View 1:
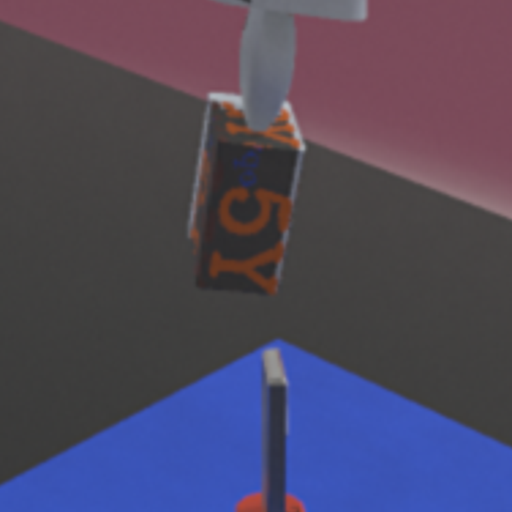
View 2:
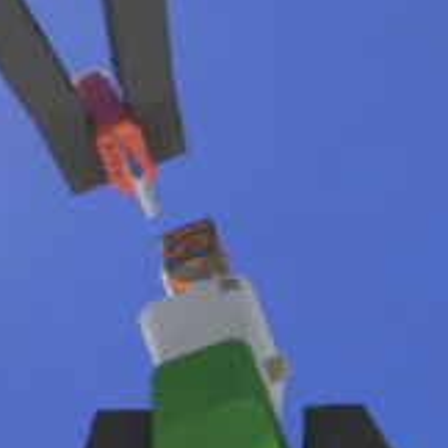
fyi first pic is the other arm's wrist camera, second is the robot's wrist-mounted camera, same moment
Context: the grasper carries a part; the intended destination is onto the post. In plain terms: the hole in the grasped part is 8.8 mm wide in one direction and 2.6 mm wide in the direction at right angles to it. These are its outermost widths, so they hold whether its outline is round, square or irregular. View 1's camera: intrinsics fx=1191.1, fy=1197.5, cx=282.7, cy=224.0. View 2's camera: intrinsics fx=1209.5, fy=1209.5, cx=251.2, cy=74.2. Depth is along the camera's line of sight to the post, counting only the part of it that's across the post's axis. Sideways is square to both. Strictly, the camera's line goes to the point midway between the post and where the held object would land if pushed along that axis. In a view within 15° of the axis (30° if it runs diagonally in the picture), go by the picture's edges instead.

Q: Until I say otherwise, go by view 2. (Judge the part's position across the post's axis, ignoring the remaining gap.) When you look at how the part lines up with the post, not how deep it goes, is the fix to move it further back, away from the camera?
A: No
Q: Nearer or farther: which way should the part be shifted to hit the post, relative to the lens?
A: Nearer
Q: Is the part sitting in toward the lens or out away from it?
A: out
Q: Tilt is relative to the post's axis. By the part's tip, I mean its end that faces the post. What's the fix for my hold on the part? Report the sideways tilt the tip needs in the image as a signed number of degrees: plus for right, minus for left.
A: -7.5°
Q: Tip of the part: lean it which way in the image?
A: Left
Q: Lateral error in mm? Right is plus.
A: 2 mm
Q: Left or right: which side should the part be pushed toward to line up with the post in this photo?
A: left
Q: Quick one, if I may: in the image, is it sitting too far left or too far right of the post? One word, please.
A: right
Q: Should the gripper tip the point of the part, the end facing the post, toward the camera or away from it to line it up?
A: Toward the camera
